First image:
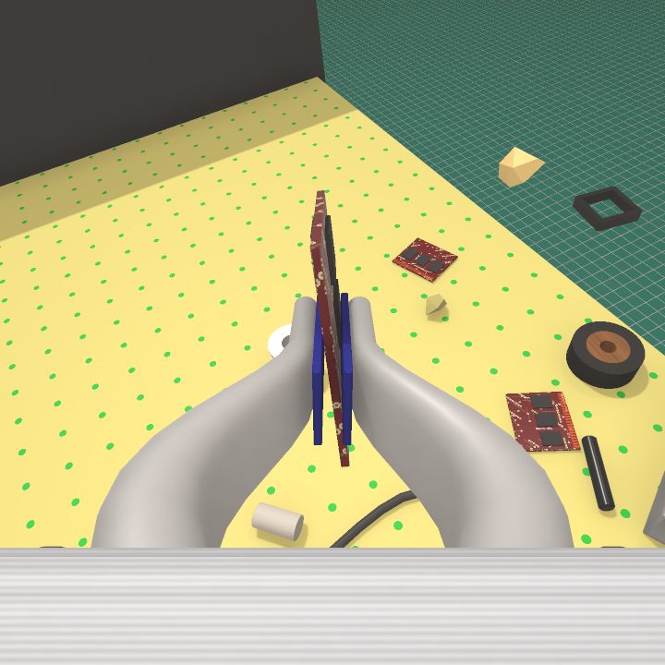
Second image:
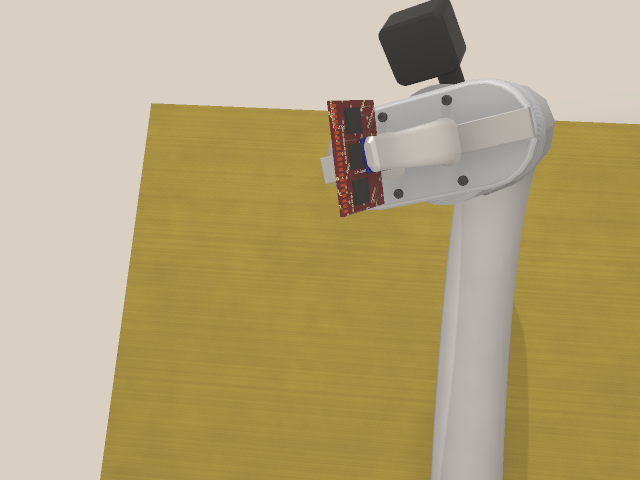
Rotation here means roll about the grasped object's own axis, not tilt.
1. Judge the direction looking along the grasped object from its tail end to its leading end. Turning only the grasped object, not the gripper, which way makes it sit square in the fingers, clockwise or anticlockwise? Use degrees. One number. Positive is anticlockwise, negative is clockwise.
-6.6

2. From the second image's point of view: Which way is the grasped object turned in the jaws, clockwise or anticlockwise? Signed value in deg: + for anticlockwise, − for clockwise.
-6.6
